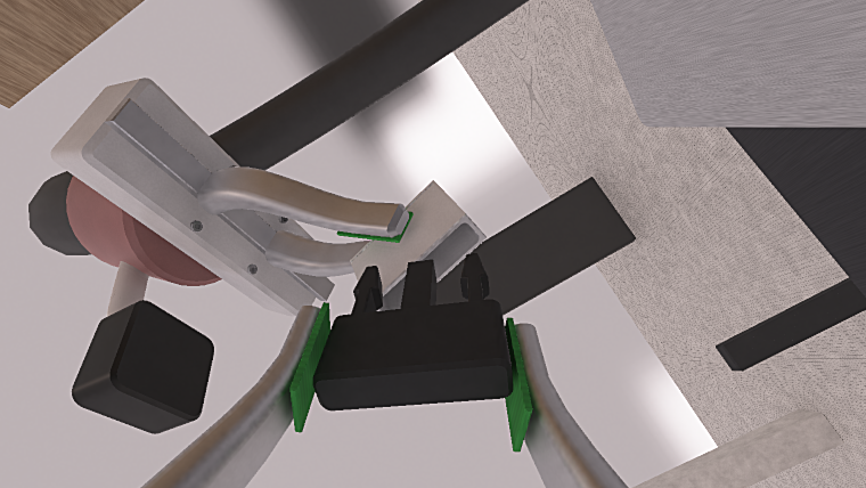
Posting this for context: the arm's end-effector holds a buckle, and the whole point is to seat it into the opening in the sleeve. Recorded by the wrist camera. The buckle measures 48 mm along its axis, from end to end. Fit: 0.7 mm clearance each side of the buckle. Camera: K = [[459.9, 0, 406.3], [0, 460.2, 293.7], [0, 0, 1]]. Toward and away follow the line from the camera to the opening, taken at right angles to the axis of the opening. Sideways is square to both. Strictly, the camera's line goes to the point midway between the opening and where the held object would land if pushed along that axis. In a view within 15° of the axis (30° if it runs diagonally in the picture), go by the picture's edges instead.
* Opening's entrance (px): (427, 272)
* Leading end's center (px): (422, 271)
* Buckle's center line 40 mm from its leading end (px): (413, 362)
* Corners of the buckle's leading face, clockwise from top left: (365, 266), (478, 252), (480, 276), (371, 288)
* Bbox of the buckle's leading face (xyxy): [365, 252, 480, 288]
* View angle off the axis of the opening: 37 deg
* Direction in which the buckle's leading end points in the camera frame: [0.08, -0.53, 0.85]
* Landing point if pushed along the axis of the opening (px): (416, 261)

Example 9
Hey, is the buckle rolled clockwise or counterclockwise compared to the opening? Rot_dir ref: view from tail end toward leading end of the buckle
Clockwise

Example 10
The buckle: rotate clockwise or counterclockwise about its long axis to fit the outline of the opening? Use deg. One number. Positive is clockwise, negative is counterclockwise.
-31

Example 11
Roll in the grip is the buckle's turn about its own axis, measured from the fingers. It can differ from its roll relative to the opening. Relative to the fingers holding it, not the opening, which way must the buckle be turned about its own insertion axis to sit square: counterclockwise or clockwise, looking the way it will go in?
Clockwise

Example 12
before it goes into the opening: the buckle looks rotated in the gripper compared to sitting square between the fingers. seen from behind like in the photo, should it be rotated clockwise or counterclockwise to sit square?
clockwise

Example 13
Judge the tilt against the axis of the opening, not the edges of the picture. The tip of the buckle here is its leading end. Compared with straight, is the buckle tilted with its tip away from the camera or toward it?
It's tilted with its tip away from the camera.

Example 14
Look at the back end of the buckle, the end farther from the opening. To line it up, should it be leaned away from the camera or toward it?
Away

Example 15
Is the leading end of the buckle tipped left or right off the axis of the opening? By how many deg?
Right, 17 deg

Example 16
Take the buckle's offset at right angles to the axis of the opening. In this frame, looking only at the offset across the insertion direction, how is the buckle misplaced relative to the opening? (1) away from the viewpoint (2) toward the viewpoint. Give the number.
2

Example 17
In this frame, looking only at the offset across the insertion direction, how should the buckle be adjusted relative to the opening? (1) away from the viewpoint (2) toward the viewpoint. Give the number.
1
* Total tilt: 21 deg
